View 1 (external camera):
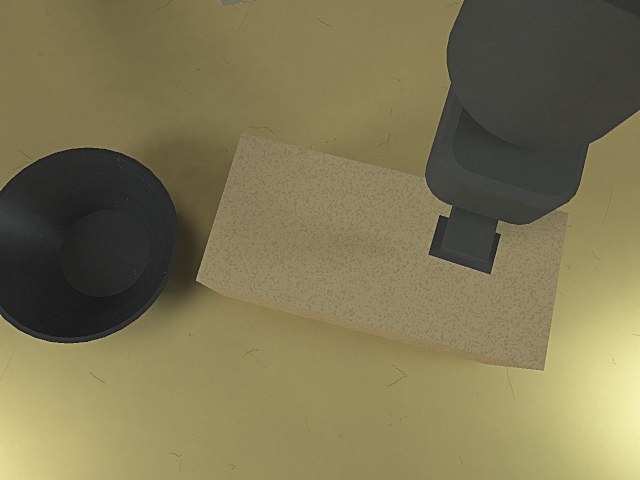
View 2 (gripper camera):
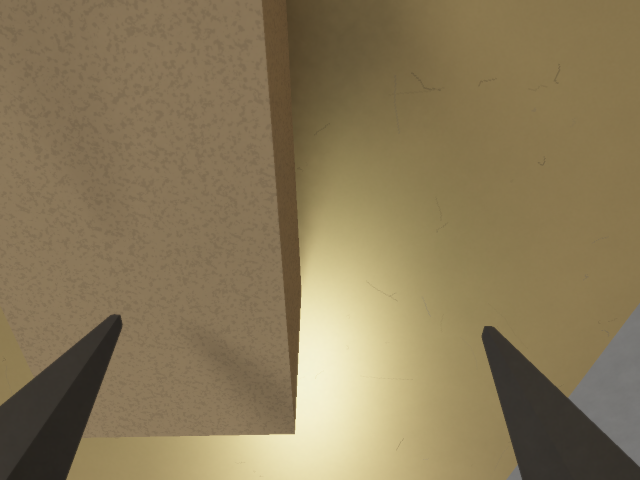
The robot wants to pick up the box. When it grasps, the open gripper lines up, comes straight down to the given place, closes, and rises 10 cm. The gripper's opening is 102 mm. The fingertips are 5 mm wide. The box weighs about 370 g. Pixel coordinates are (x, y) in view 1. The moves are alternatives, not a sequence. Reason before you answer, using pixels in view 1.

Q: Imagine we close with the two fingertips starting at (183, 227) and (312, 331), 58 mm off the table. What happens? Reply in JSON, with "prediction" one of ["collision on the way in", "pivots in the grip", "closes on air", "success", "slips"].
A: Way in: clear.
The fingers overlap it by 30 mm from their tips.
They meet a corner or a slope.
That's too steep for friction to hold.
Answer: {"prediction": "slips"}

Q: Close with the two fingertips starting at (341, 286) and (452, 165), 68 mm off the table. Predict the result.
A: Way in: a finger hits the box at (346, 284).
Answer: A finger hits the box on the way in.

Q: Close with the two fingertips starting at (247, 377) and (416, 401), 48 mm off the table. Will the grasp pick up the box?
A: Way in: clear.
Between the pads: nothing. They close 32 mm to the side of it.
Answer: No.

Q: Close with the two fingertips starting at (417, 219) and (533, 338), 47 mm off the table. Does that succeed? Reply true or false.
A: Way in: a finger hits the box at (429, 203).
Answer: false

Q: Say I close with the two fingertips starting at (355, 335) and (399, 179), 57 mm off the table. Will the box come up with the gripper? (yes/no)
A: Way in: clear.
The fingers overlap it by 31 mm from their tips.
Width at the pads: 88 mm
Once gripped, the pads press on it head-on.
Weight: about 370 g
Center of mass: (375, 259), 3 mm horizontally from the middle of where it's gripped
The pads can hold that.
Answer: yes
